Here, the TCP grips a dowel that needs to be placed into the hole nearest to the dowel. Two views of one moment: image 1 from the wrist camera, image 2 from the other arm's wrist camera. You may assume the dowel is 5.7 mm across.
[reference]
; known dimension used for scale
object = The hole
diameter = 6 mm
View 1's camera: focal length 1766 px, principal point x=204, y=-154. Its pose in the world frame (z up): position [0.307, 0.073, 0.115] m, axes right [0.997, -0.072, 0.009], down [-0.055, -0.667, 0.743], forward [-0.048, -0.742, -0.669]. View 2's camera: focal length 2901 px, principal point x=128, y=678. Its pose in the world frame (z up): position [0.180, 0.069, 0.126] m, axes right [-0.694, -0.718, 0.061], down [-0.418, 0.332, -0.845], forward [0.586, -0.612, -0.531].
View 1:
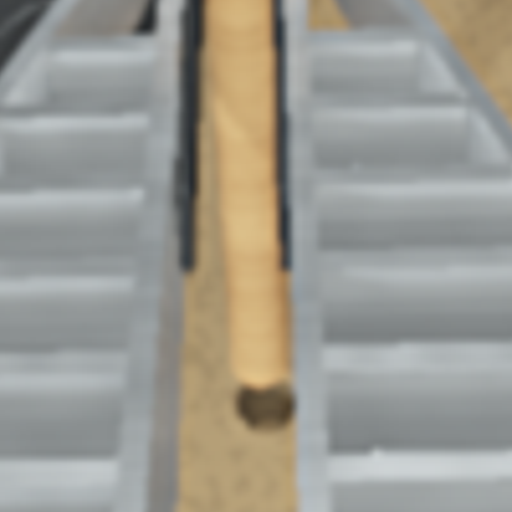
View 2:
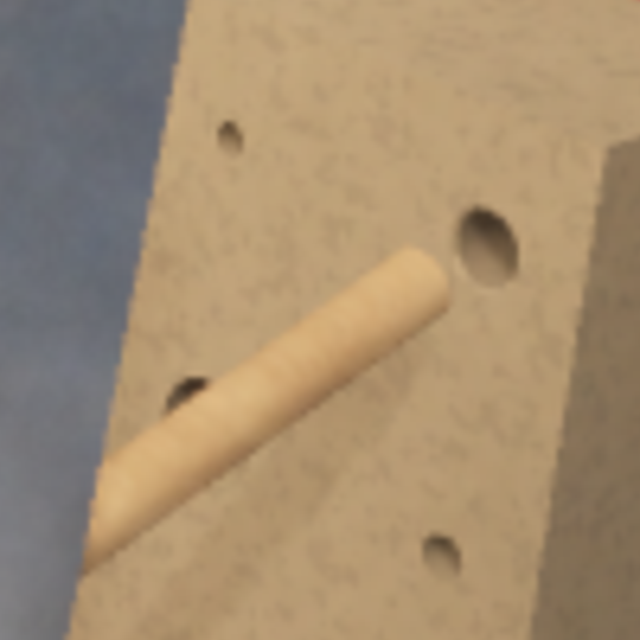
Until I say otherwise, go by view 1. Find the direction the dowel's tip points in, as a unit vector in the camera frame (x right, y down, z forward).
[0.06, 0.85, 0.53]

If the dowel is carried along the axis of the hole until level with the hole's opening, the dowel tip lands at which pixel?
x=264, y=395

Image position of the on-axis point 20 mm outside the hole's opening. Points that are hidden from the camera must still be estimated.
x=255, y=303

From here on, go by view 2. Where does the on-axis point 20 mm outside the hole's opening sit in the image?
x=301, y=319

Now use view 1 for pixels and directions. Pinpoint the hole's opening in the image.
x=266, y=400

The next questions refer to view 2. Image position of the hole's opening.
x=484, y=250

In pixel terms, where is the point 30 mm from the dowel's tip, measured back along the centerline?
x=127, y=494

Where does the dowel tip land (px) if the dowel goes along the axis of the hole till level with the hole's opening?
x=485, y=258

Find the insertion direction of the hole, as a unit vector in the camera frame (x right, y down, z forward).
[0.72, -0.33, 0.61]

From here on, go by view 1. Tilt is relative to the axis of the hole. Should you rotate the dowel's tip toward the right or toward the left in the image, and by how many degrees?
Toward the right, 2°

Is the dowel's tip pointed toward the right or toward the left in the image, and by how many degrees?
Toward the left, 2°

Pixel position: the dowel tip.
x=260, y=362

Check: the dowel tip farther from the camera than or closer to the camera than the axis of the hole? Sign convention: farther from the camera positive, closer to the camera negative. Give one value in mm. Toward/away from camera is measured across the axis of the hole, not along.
+0.5

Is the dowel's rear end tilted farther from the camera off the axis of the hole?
yes

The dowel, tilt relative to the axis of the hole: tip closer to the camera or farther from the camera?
closer

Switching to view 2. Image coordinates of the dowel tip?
x=422, y=281

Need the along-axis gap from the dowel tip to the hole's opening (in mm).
7.1 mm

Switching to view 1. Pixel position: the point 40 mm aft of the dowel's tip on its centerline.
x=242, y=31
